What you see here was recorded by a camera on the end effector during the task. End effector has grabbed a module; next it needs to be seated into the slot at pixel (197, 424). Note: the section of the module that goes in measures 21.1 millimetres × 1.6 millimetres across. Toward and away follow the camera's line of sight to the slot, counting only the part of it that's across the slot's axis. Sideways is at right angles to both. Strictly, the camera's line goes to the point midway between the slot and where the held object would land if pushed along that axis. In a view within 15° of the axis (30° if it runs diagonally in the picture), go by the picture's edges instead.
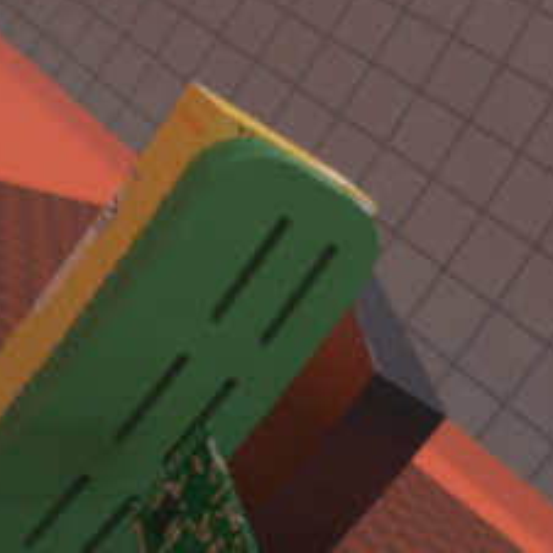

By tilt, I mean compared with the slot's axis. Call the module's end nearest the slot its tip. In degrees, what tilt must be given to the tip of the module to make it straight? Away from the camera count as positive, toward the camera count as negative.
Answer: -6°
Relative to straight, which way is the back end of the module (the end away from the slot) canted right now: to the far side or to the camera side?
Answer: Camera side
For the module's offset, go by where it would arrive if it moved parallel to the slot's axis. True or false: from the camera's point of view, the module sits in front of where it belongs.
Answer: False
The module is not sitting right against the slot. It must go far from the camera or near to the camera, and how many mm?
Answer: Near to the camera, by 2 mm.
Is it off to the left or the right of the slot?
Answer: left
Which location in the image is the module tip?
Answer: (168, 467)
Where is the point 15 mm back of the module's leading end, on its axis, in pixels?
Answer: (182, 516)
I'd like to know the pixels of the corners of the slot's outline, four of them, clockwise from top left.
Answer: (229, 376), (239, 381), (166, 469), (155, 465)
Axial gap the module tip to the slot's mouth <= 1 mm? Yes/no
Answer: No
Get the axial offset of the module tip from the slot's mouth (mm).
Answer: 7
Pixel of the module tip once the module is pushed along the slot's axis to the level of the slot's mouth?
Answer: (161, 447)
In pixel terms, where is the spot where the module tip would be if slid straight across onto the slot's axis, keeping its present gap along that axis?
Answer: (206, 445)
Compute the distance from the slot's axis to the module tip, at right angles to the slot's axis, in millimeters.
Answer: 8
